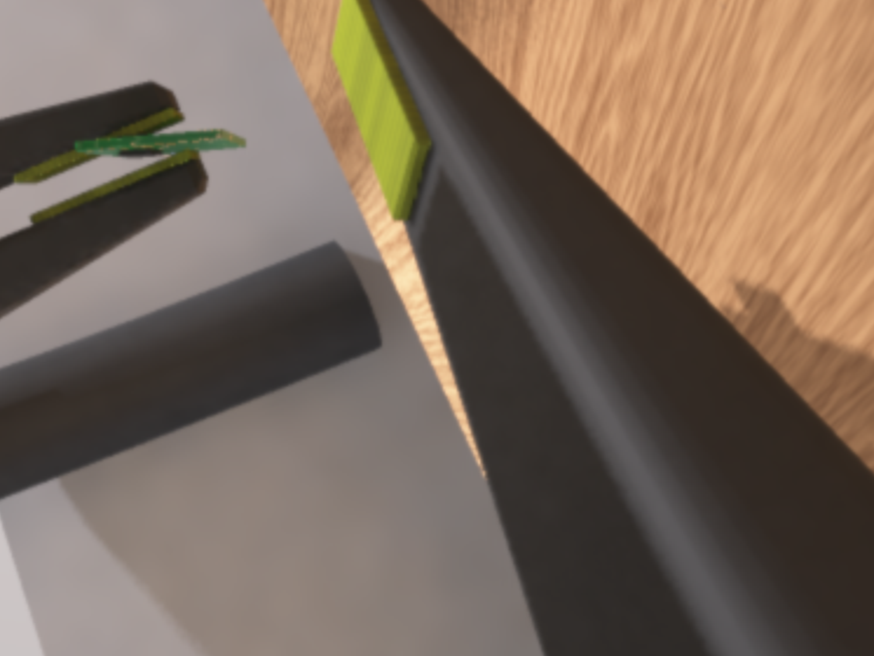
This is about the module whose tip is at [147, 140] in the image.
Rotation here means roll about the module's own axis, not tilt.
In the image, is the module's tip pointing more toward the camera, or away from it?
toward

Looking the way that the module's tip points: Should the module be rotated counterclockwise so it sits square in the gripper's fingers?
no

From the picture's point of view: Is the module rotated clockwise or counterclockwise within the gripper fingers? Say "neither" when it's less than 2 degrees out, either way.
clockwise
